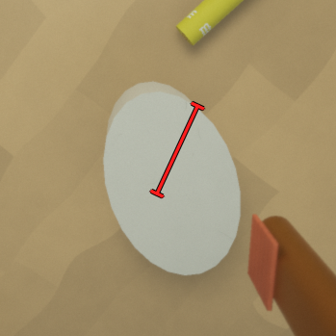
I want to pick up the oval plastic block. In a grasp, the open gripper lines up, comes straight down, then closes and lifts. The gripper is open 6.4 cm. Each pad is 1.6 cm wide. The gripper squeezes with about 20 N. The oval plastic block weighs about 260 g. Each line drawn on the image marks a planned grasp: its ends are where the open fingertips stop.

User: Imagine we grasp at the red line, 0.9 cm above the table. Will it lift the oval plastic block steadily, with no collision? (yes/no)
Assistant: no
